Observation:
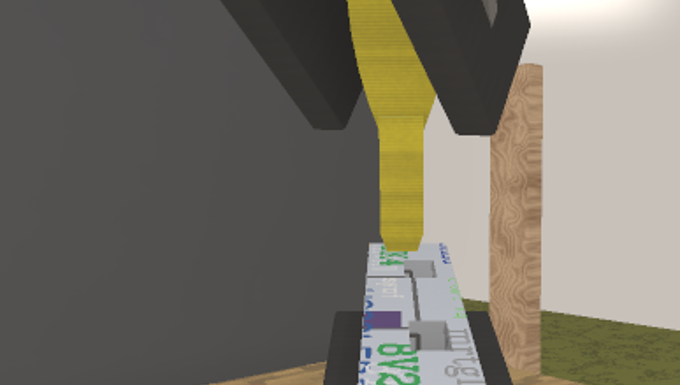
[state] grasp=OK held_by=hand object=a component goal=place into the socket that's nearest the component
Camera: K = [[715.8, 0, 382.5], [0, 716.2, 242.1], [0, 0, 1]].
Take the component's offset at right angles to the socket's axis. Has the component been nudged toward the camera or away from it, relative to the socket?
Toward it
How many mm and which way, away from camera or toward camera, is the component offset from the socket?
2.2 mm toward the camera.
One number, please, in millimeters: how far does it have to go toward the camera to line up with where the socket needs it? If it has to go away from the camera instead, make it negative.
-2.2 mm
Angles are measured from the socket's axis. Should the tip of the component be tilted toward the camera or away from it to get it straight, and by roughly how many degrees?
Toward the camera, 4°
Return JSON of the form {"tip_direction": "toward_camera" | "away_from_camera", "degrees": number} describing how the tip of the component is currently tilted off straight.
{"tip_direction": "away_from_camera", "degrees": 4}
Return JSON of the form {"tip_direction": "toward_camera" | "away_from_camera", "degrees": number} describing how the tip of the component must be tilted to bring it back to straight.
{"tip_direction": "toward_camera", "degrees": 4}
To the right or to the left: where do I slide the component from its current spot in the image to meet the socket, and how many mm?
To the right, 4.8 mm
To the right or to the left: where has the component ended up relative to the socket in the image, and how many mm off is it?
To the left, 4.8 mm
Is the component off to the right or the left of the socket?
It's off to the left.
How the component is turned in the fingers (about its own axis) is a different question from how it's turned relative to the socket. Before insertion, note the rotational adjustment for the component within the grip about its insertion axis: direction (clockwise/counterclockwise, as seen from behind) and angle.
Clockwise, 28°
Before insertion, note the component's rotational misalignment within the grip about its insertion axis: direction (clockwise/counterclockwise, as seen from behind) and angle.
Counterclockwise, 28°
